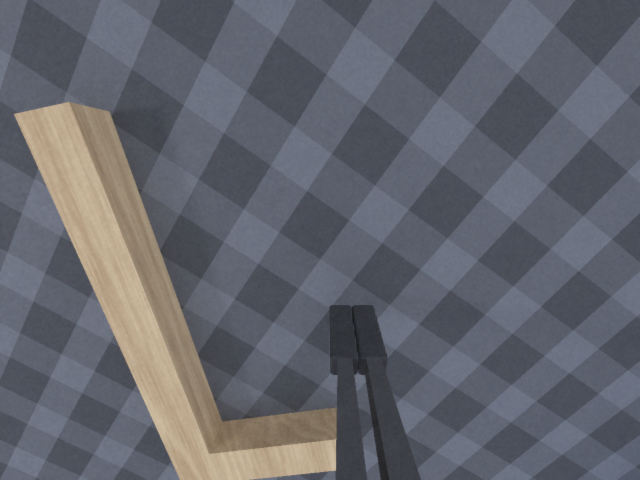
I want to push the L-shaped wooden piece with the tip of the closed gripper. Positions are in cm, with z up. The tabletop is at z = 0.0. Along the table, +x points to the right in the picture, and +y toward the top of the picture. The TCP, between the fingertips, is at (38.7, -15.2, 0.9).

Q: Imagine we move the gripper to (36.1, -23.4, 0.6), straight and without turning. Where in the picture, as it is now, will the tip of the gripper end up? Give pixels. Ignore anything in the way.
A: (293, 455)

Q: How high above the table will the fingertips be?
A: 0.6 cm

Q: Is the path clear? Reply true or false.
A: false

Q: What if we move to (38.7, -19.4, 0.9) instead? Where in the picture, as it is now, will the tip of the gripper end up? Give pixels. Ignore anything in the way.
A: (348, 396)

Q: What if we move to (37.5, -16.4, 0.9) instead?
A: (321, 338)
